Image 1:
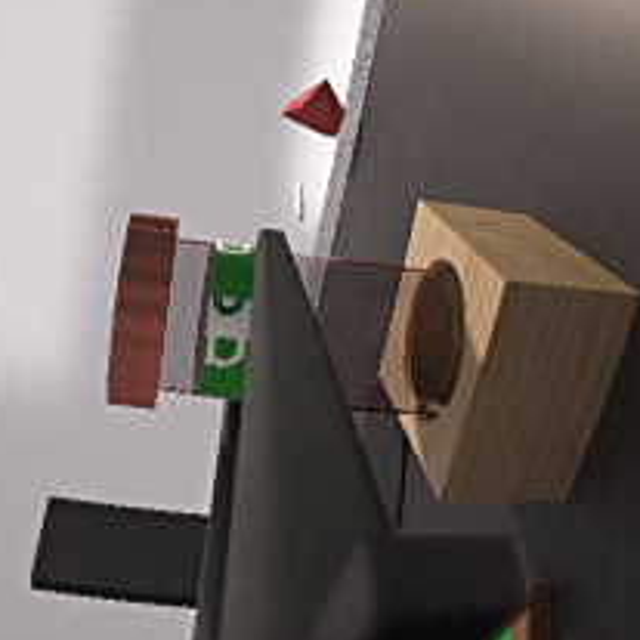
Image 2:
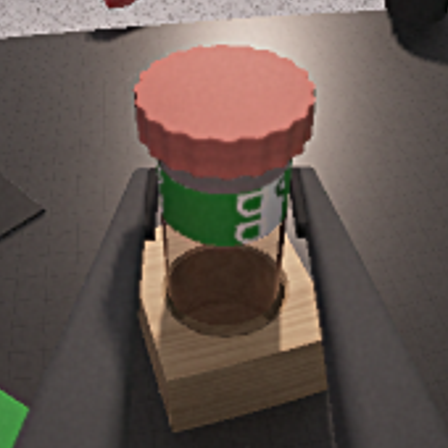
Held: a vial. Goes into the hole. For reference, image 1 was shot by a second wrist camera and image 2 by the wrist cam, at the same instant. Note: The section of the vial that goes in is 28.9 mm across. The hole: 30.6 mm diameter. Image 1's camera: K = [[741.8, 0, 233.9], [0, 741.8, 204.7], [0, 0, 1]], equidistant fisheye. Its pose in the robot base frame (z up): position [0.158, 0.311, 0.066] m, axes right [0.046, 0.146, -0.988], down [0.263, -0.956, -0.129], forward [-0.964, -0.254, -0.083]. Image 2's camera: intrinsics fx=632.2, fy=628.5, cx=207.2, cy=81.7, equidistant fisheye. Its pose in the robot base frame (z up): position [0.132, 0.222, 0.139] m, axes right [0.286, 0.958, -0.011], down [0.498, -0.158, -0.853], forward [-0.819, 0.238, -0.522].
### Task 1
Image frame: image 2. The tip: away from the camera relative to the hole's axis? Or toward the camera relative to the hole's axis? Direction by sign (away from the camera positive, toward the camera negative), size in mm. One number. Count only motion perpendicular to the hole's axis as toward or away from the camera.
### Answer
-0.1

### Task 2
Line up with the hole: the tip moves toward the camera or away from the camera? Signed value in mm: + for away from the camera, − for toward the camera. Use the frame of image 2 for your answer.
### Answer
0.1

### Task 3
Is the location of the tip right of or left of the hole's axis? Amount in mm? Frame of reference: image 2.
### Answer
0.6 mm left

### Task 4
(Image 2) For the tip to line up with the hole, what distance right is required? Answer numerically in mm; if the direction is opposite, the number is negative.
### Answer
0.6

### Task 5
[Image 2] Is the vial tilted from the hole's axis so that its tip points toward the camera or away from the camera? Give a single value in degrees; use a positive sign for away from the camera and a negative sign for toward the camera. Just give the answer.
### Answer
-0.2
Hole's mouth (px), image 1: (432, 340)
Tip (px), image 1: (424, 342)
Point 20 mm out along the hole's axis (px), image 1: (334, 331)
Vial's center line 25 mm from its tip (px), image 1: (301, 330)
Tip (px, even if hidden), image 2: (223, 283)
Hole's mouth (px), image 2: (225, 286)
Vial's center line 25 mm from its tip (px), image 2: (223, 213)
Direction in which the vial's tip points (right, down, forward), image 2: [0.01, 0.85, 0.52]
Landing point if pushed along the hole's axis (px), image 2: (223, 286)
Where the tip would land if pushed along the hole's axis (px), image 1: (431, 343)
